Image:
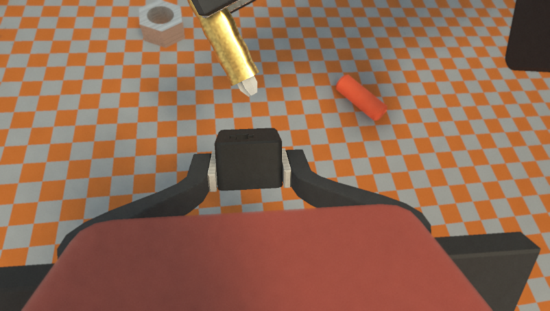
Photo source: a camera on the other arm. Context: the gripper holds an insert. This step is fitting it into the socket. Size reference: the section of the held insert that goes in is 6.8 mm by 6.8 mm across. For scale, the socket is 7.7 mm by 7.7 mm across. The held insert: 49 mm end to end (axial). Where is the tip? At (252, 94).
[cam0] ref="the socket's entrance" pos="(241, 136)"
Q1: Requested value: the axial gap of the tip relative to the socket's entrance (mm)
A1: 12.5
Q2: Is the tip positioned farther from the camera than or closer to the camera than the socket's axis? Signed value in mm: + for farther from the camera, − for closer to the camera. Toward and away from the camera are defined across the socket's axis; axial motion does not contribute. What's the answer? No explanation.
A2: 14.2
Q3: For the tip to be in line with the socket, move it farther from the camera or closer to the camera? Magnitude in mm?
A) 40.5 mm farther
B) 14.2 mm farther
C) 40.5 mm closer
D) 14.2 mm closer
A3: D
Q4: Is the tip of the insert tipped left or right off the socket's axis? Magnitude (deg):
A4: 24.6° right
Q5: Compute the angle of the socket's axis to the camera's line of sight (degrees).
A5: 77.2
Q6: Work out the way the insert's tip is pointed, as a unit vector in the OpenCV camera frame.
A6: [0.43, 0.85, 0.31]
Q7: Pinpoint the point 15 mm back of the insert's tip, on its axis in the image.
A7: (233, 55)
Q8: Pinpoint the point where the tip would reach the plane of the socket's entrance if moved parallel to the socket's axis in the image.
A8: (254, 127)
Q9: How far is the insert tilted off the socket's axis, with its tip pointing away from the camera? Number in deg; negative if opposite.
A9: 1.2
